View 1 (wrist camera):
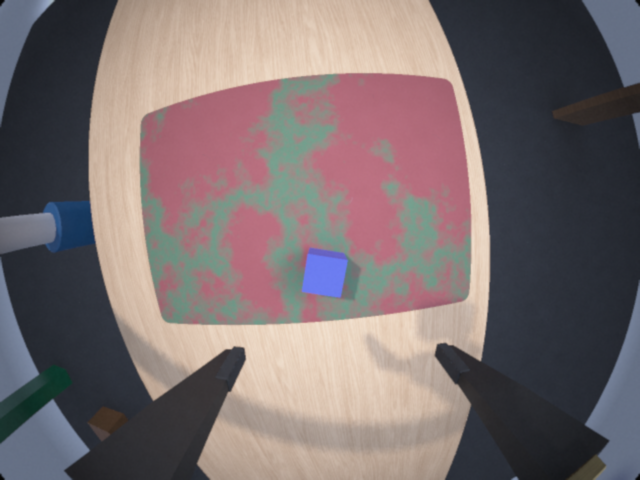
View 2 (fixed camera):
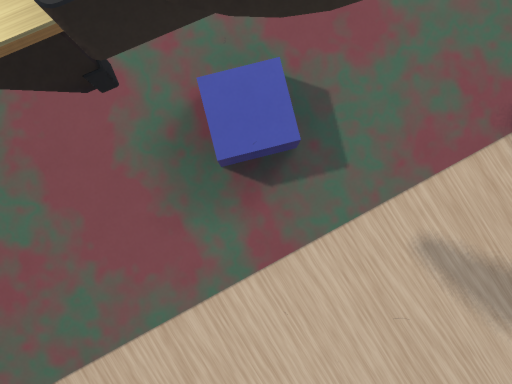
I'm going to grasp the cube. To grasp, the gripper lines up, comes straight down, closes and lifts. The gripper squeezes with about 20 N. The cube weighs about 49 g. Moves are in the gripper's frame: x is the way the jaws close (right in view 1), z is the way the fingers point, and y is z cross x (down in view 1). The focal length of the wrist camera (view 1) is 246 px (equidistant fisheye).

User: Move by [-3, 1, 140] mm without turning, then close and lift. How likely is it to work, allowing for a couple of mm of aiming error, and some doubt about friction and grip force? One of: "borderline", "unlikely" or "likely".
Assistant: borderline

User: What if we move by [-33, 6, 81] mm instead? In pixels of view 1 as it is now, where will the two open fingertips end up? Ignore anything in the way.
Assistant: [234, 297] and [345, 300]

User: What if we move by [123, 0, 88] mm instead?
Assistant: [433, 287] and [507, 281]
